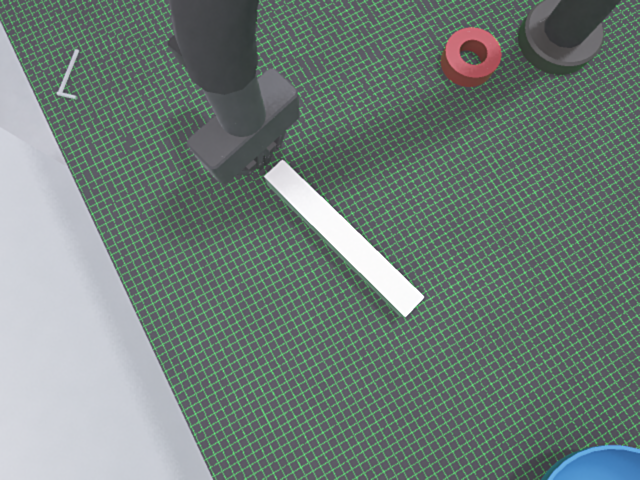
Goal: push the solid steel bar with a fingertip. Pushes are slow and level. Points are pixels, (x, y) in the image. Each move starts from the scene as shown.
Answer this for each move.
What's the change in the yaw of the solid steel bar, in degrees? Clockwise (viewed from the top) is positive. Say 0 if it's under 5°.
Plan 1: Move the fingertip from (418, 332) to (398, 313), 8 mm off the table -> 0
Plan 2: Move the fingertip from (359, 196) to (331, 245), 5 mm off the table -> -13
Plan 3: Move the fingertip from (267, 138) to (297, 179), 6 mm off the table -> 0
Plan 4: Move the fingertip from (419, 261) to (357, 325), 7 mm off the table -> 40
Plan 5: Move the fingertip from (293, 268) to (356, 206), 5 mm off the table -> 34
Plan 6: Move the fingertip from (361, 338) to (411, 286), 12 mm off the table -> -23
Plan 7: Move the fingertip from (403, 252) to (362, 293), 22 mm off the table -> 27
